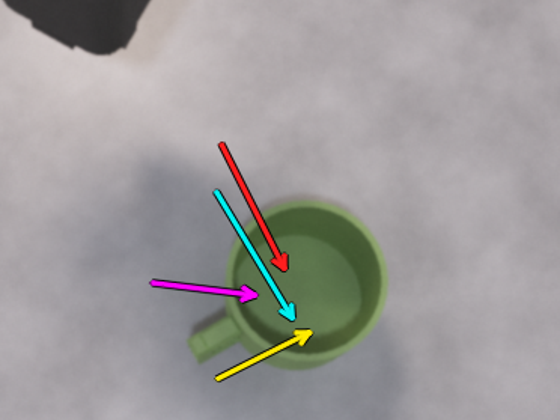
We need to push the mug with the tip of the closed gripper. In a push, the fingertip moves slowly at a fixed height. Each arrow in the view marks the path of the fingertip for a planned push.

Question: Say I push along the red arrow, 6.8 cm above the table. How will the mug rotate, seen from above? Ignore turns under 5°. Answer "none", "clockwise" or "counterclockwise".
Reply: none

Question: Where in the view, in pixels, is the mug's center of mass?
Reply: [291, 297]

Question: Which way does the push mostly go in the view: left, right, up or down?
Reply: down

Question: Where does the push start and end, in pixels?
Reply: From [221, 144] to [284, 268]
